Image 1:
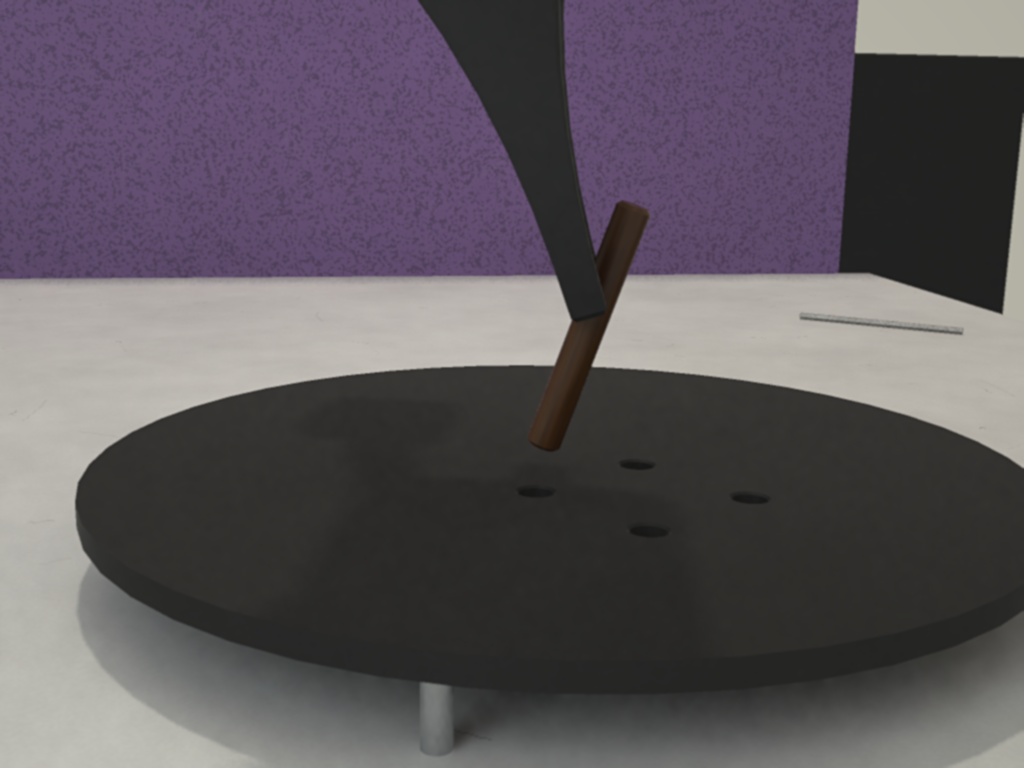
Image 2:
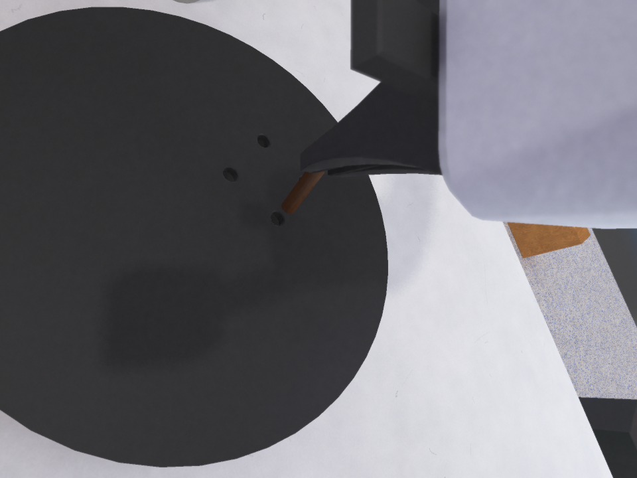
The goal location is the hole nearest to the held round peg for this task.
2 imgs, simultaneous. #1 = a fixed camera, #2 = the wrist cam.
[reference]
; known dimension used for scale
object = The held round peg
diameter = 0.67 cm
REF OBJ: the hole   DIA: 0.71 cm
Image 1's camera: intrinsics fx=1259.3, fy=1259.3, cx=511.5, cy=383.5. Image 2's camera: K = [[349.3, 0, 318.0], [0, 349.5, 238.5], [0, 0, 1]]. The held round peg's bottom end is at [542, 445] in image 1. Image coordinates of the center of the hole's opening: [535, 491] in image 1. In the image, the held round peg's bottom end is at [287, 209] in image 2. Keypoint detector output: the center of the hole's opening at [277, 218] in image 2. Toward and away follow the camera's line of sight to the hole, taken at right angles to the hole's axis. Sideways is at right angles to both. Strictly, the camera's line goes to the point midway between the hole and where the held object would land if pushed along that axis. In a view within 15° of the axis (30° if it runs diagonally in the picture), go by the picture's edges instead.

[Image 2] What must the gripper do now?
Swing the held round peg's rear end 15 deg toward the bottom of the picture and 12 deg to the near side, pivoting on its tip. Move the held round peg 0.10 cm toward the bottom of the picture. Then push it straight in.
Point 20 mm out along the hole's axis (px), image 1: [538, 391]
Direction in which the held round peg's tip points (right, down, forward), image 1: [-0.34, 0.90, 0.27]
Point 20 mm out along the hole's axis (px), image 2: [300, 202]
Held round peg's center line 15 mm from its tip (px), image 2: [303, 187]
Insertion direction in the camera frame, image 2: [-0.59, 0.29, 0.75]
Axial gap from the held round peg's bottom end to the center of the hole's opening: 0.92 cm
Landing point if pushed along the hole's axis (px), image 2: [277, 216]
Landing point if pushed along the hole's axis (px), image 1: [541, 491]
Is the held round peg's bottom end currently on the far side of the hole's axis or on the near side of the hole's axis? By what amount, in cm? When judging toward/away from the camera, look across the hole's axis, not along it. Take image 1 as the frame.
0.01 cm to the far side
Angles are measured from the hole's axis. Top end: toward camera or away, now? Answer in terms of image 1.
toward
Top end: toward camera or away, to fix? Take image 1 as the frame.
away
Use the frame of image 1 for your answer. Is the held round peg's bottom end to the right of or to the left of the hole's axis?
Right
